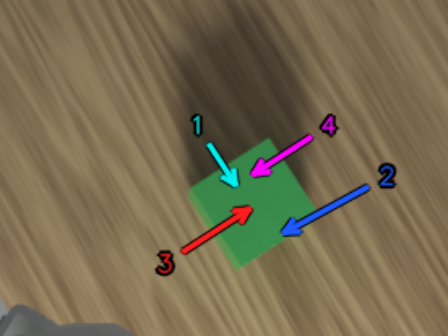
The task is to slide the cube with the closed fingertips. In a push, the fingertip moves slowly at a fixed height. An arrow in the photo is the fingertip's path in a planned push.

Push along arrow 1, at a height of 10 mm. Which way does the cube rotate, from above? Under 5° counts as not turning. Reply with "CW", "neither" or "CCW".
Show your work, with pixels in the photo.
The push goes from [209, 145] to [235, 184].
In the photo, it goes mostly down.
The center of mass is at [251, 206].
The push's line passes through the center of mass.
Pushing down, through the center of mass, slides it with almost no turn.
Answer: neither
